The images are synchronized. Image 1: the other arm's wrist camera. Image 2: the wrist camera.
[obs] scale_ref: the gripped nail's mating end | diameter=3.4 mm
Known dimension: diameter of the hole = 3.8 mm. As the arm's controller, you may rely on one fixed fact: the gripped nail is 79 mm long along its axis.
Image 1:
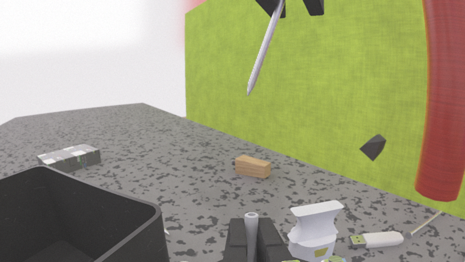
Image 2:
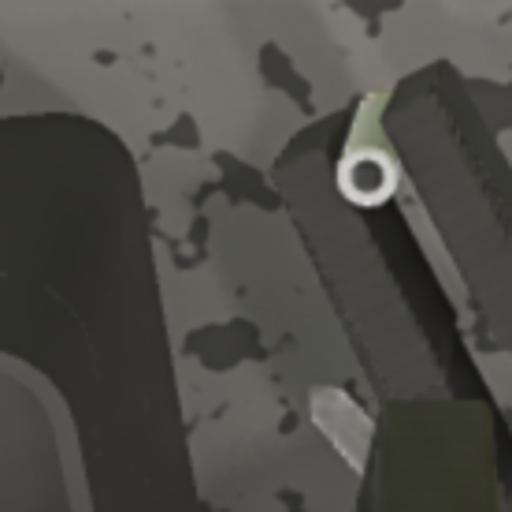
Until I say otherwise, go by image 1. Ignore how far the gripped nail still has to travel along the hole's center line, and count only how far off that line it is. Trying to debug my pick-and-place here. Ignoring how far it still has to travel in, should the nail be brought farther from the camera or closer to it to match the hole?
Farther

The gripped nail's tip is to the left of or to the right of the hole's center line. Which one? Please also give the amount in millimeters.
2.5 mm left

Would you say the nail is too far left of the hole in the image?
Yes

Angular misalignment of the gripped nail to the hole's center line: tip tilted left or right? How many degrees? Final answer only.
19.8 degrees left

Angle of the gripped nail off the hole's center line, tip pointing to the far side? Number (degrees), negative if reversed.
7.7

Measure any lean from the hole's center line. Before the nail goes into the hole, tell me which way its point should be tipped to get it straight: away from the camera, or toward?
Toward
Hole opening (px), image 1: [251, 214]
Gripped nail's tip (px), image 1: [247, 95]
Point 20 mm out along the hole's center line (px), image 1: [252, 173]
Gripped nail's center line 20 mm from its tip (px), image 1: [263, 52]
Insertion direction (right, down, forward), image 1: [0.00, 1.00, 0.05]
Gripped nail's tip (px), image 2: [312, 388]
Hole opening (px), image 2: [367, 176]
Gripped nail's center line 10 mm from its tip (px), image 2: [347, 427]
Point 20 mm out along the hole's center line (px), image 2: [353, 225]
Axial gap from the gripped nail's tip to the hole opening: 55.1 mm
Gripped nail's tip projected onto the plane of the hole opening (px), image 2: [360, 215]
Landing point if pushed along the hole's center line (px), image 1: [246, 217]
